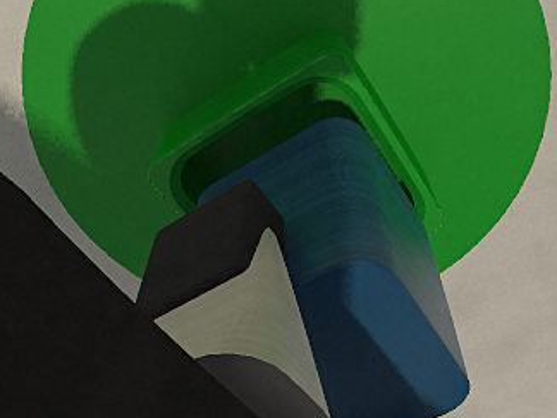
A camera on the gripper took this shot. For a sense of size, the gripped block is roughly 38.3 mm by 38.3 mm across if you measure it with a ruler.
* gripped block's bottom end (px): [314, 221]
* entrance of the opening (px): [299, 199]
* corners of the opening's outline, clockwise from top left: [164, 176], [331, 72], [427, 222], [274, 300]
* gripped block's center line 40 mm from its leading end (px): [322, 370]
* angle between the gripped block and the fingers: 2°
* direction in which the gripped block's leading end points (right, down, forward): [0.01, -0.60, 0.80]
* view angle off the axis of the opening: 31°
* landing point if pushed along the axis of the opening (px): [314, 219]
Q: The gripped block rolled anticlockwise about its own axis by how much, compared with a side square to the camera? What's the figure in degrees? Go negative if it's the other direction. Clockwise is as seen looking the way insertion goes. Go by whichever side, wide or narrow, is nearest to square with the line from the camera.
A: 29
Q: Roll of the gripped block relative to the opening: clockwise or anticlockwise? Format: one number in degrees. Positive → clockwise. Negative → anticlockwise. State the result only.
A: 0
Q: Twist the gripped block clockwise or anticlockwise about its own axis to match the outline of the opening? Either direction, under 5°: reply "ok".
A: ok
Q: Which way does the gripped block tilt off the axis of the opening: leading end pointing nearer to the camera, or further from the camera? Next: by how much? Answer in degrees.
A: nearer, 1°
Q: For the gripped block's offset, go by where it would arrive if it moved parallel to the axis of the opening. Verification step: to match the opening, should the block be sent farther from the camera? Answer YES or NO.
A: NO
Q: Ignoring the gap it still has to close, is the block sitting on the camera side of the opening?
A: No
